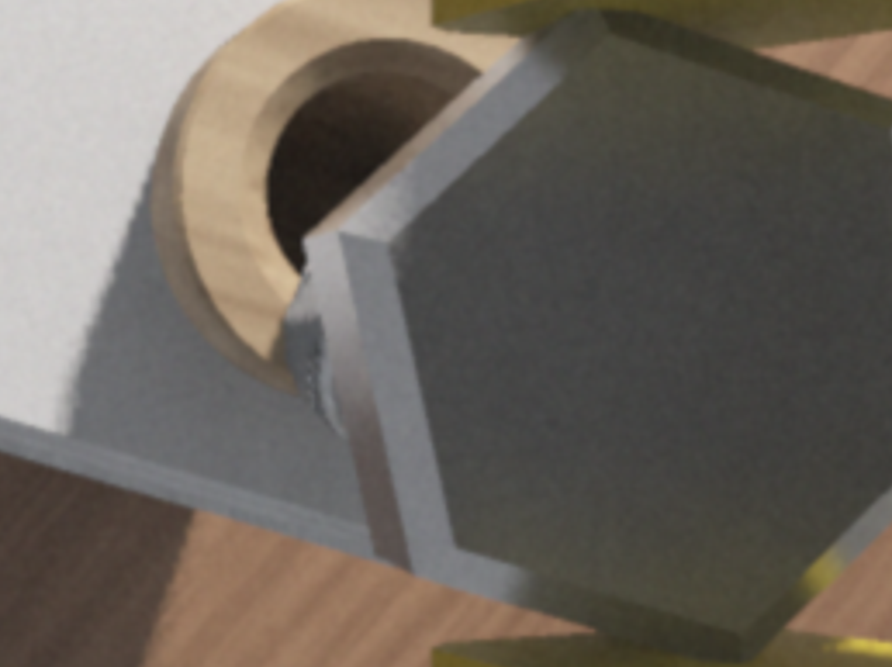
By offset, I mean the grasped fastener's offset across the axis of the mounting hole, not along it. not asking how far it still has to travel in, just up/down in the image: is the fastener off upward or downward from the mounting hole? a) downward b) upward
a
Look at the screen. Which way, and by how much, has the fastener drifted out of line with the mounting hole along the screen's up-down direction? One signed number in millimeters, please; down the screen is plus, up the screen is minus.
+7.3 mm
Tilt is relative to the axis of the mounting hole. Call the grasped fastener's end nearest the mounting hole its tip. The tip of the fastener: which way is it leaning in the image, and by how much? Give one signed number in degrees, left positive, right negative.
-2°
